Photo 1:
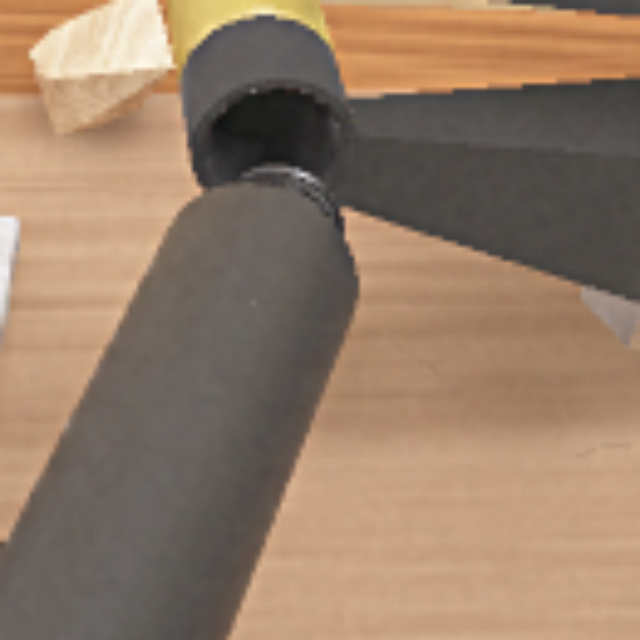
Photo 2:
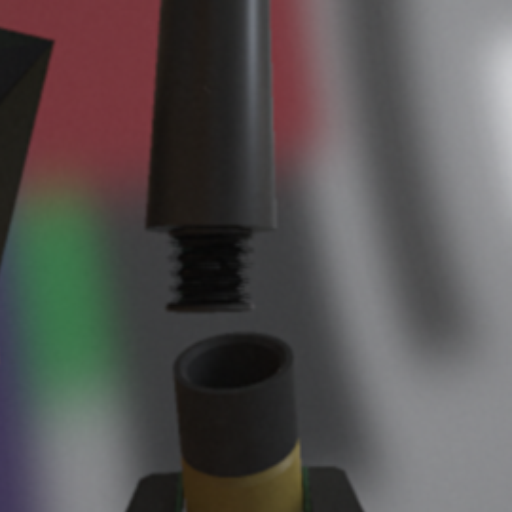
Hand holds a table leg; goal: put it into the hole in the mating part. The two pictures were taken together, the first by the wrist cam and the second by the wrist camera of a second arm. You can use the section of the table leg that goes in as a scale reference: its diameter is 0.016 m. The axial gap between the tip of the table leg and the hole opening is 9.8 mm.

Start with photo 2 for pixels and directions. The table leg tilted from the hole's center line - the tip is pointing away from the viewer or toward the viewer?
Toward

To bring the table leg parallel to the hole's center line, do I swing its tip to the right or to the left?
Right

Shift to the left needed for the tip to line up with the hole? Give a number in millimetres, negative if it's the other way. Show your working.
Tip at [209, 311], hole at [233, 360]
Gap along the axis ≈ 9.8 mm
Pushed straight in, it lands at [214, 364]
Its miss has a component of 19.9 px to the left
Scale that way ≈ 5.74 px/mm
Offset = 19.9 / 5.74 = 3.5 mm
Answer: -3.5

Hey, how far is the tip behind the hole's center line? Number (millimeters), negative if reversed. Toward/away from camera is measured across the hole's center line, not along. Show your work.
Photo 2: tip at [209, 311], hole at [233, 360]
Photo 1: tip at [283, 221], hole at [274, 149]
Let g be the gap along the axis, d the offset away from photo 2's camera, and s the offset to the right in photo 2
s ≈ -3.5 mm
In photo 2 it looks 8.4 mm out along the axis: 0.89 g + 0.46 d + 0.01 s = 8.4
In photo 1 it looks -0.8 mm across the axis (right is positive): -0.91 d + 0.42 s = -0.8
Solving: g = 9.9 mm, d = -0.7 mm
Answer: -0.7
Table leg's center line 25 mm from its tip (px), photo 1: [235, 325]
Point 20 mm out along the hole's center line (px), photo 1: [296, 252]
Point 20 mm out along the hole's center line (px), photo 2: [225, 251]
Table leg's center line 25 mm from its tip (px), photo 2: [212, 167]
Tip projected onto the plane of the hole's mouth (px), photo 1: [272, 172]
